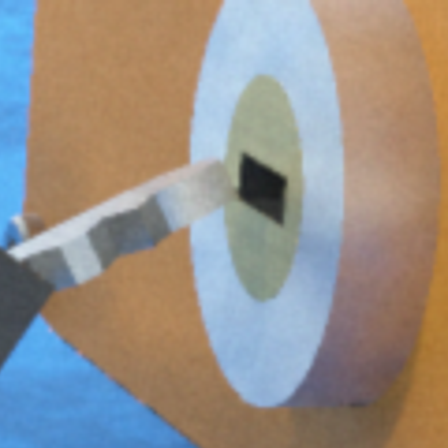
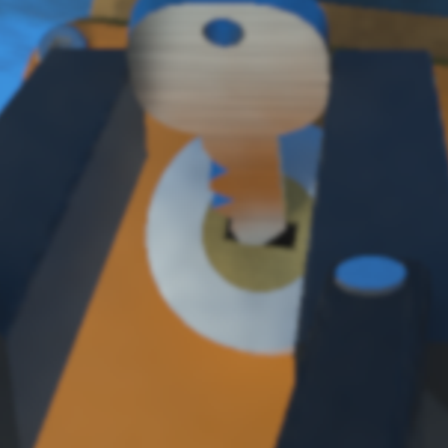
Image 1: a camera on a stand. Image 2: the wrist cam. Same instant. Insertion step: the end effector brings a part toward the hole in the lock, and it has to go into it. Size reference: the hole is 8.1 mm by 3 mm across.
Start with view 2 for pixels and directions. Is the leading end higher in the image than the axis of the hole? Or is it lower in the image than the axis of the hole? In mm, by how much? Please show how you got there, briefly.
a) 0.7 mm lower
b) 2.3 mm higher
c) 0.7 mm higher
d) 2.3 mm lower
Leading end at (252, 234), hole at (261, 231)
Gap along the axis ≈ 2.5 mm
Pushed straight in, it lands at (257, 237)
Its miss has a component of 6.3 px down in the image
Scale that way ≈ 8.94 px/mm
Offset = 6.3 / 8.94 = 0.7 mm
Answer: a

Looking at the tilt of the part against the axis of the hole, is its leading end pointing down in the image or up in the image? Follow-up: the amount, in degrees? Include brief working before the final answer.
Leading end at (252, 234)
30 mm back along its center line: (229, 52)
If it were straight, that would be at (182, 186)
The difference has a component of 141.4 px up in the image
At about 10.58 px/mm, that's 141.4 / 10.58 = 13.4 mm
Its tail end leans asin(13.4 / 30) = 27° that way, so its leading end points down in the image
Answer: down, 27°

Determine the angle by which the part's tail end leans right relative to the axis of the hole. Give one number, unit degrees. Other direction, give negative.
6

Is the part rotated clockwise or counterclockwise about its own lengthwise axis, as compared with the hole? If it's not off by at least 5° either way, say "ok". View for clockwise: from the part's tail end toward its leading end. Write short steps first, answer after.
Across its leading end, its midline runs from (242, 234) to (263, 234)
Matched to the hole, that would run from (242, 232) to (262, 236)
So it's rolled about 10° counterclockwise
Answer: counterclockwise
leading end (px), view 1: (225, 176)
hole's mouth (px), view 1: (262, 188)
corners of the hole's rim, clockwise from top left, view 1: (241, 149), (288, 177), (284, 227), (237, 198)
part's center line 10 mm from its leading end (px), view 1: (79, 249)
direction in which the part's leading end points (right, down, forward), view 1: [0.88, -0.46, 0.13]
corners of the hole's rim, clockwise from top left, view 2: (228, 212), (299, 223), (294, 250), (223, 239)
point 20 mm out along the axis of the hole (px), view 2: (218, 201)
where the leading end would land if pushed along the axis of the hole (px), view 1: (265, 177)

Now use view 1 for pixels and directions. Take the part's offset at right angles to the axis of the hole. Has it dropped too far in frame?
No
